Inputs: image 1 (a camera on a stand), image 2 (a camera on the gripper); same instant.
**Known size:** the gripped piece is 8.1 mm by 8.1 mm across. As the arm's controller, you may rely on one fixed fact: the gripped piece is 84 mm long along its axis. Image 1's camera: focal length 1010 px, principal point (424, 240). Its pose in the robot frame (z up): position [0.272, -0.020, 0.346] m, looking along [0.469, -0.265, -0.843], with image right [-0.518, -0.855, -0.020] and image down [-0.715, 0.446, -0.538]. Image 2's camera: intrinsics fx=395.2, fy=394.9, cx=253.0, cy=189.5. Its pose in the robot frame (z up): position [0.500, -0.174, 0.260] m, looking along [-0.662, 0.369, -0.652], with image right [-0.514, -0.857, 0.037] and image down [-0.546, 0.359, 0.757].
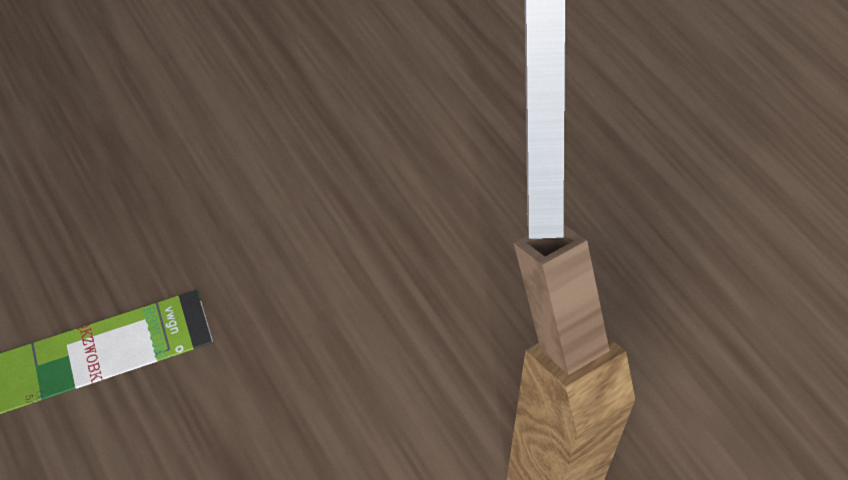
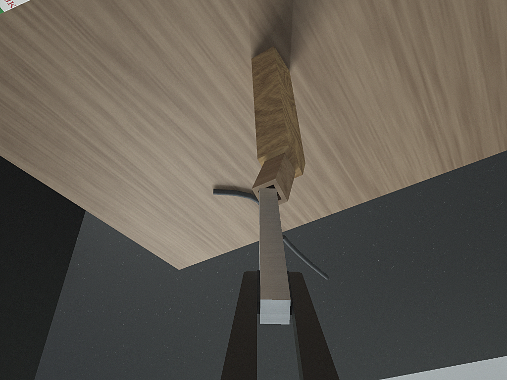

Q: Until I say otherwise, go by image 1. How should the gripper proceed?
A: Tilt the gripped piece's rear end 11.1 degrees left and 4.5 degrees to the near side, pivoting on its tip. Twist it 29.1 degrees counterclockwise, as seen from its rear end. Shift the gripped piece 1 mm to the near side. Then slide it straight in.
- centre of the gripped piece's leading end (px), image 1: (545, 229)
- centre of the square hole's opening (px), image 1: (549, 241)
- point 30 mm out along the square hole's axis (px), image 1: (525, 135)
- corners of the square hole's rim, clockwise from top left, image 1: (526, 242), (554, 227), (574, 240), (545, 256)
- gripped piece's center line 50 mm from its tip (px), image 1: (544, 28)
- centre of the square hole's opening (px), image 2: (269, 195)
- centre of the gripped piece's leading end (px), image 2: (267, 196)
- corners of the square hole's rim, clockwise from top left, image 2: (257, 190), (273, 184), (281, 199), (266, 205)
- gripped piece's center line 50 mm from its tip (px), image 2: (271, 250)
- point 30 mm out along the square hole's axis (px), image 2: (257, 227)
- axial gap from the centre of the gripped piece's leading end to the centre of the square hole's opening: 3 mm
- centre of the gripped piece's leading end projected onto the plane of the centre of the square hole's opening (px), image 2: (268, 193)
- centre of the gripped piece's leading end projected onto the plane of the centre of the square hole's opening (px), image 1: (547, 240)
